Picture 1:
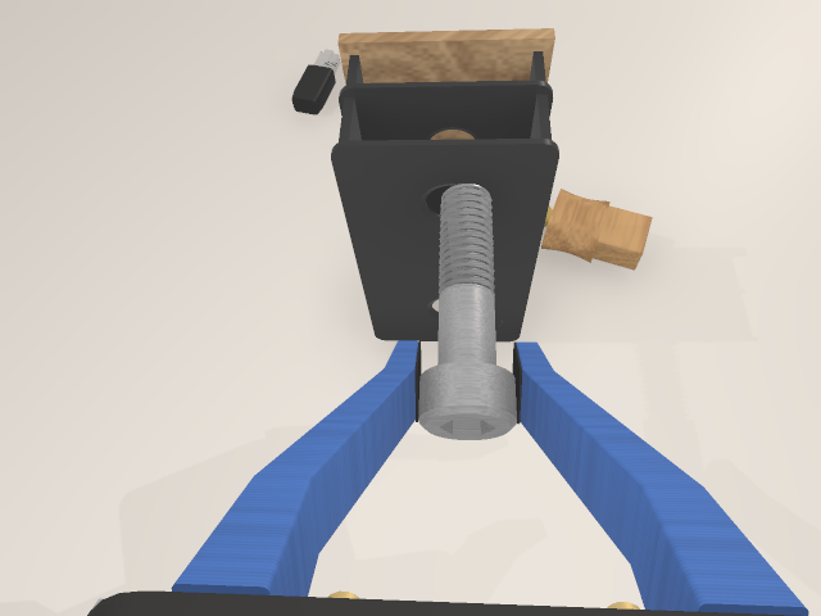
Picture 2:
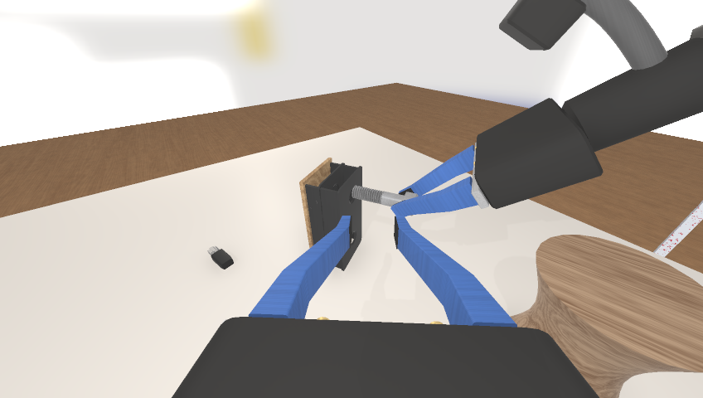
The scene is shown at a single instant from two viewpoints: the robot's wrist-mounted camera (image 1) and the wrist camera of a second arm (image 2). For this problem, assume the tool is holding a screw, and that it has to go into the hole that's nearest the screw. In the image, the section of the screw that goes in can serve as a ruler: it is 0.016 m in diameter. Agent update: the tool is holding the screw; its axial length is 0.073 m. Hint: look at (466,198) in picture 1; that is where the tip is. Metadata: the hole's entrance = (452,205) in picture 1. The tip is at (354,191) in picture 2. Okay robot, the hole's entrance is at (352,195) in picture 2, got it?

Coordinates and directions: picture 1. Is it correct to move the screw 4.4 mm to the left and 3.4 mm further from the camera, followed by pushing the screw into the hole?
Yes. It's already straight, so go ahead.
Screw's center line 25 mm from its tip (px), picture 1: (466,266)
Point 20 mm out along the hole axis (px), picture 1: (451,258)
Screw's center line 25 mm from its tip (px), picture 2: (374,195)
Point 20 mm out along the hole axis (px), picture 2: (368,199)
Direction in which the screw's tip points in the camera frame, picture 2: [-0.92, -0.22, 0.34]
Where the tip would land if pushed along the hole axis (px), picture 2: (354,191)
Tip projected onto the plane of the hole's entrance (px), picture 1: (466,198)
